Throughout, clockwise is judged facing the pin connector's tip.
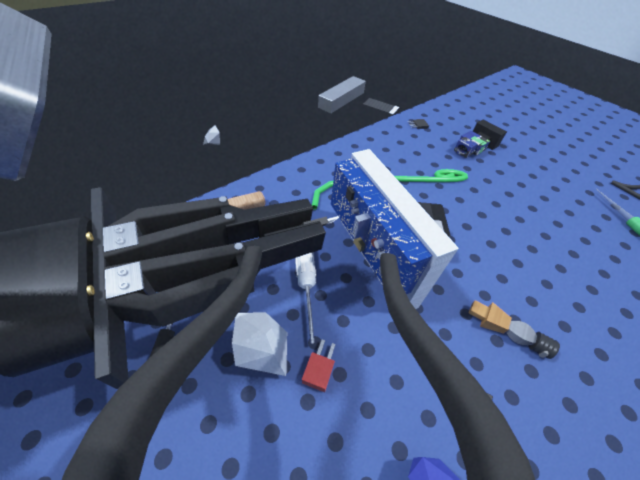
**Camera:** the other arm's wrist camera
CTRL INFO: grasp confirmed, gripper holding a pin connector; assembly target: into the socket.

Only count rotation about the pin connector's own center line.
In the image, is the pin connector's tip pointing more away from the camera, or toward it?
Away

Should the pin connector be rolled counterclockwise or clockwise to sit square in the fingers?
Clockwise
